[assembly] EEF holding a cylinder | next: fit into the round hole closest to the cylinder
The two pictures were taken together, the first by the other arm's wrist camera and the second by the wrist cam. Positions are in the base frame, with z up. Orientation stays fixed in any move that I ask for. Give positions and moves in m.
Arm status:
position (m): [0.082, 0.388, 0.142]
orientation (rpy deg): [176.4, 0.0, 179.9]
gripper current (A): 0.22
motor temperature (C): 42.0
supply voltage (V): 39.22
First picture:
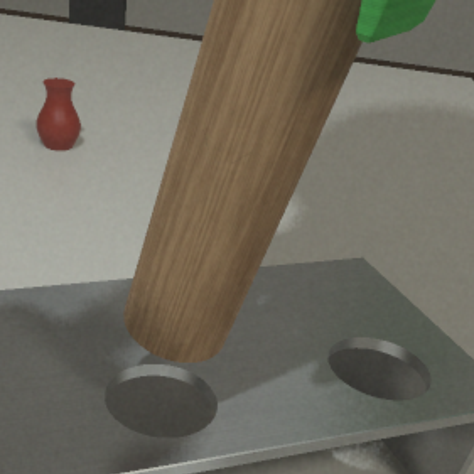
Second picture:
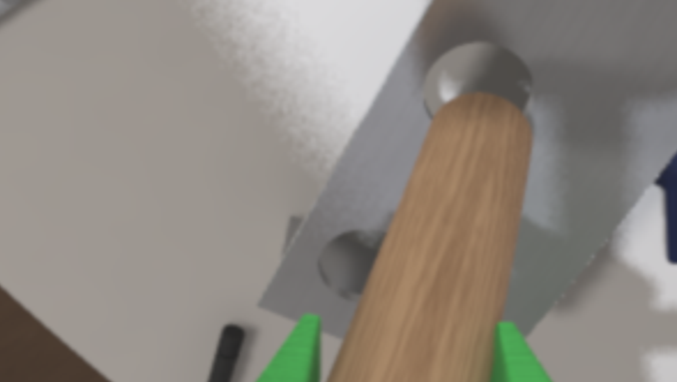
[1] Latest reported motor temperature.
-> 42.0 C

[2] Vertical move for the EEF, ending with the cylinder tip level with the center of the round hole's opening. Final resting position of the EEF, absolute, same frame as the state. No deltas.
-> [0.082, 0.388, 0.117]

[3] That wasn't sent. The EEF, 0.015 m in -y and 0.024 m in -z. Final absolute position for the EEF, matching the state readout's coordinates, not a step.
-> [0.082, 0.373, 0.118]
